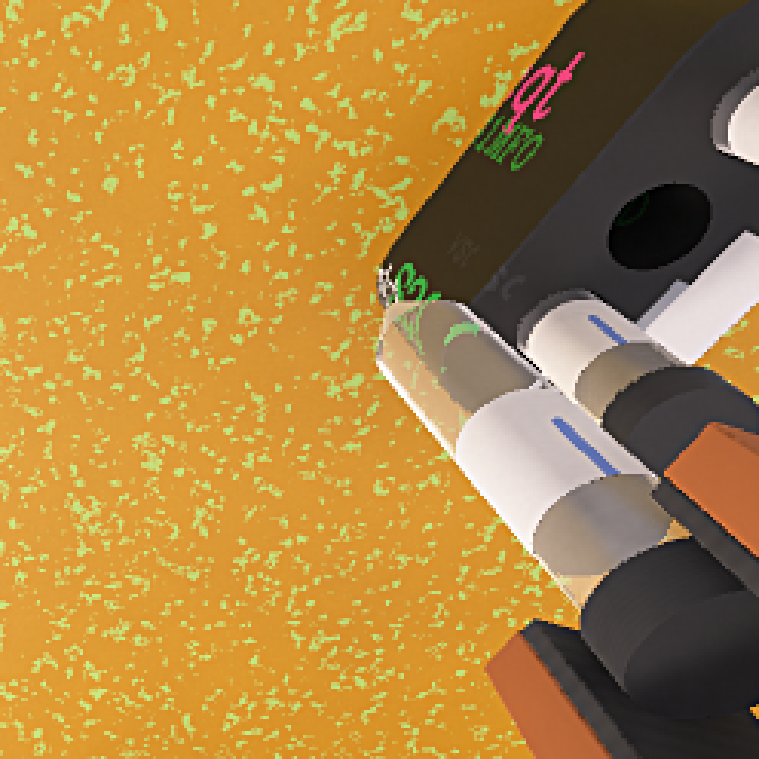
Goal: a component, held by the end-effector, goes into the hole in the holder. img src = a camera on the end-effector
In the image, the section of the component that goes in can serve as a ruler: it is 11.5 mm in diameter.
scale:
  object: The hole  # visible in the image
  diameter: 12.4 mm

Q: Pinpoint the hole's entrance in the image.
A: [658, 227]
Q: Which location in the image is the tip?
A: [395, 312]
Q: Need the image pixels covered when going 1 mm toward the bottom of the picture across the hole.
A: 7.8
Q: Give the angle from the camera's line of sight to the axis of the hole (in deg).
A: 30°
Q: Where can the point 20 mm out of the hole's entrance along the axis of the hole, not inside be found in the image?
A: [735, 270]
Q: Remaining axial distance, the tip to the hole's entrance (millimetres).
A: 24 mm
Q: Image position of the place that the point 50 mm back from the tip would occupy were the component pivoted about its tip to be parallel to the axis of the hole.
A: [542, 494]
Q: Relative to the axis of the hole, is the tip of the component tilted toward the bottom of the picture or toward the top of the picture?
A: up
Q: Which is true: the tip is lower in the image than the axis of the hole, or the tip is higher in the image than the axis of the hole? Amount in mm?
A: lower, 7 mm
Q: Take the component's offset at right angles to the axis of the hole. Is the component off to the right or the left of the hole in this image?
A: The left
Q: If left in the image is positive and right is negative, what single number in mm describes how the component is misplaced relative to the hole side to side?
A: +39 mm
